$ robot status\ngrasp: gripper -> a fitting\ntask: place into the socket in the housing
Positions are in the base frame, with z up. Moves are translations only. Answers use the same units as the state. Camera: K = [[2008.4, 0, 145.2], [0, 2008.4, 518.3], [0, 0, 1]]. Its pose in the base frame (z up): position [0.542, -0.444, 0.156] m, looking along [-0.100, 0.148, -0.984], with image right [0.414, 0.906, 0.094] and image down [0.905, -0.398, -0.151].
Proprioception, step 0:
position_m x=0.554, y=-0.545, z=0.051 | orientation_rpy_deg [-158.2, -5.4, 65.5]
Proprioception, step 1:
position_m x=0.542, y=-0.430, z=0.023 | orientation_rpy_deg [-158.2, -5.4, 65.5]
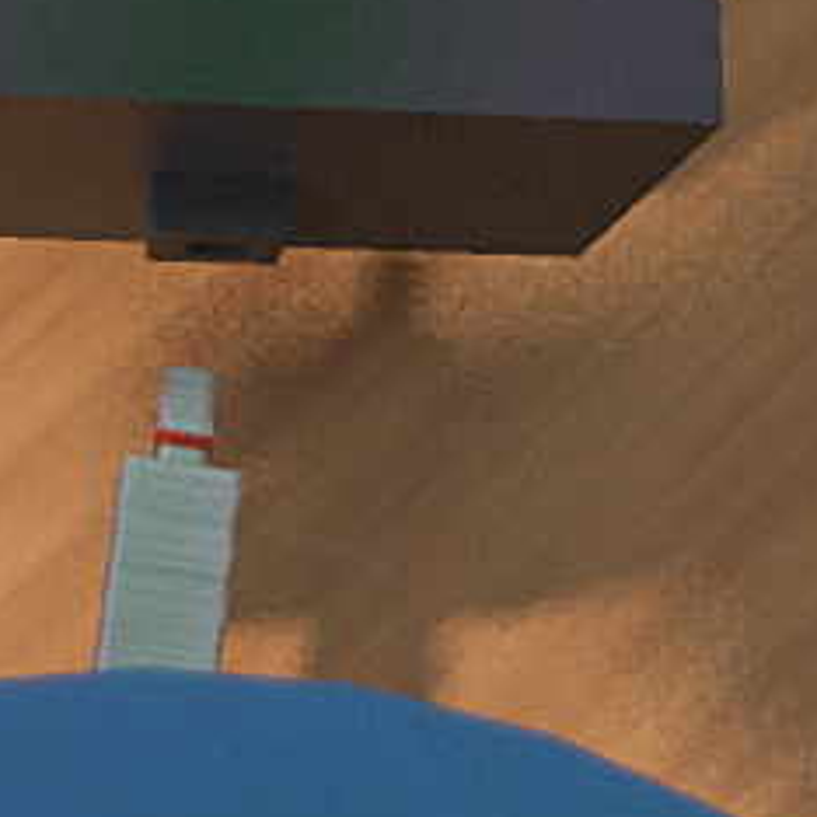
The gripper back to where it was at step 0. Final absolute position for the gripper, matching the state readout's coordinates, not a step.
x=0.554, y=-0.545, z=0.051
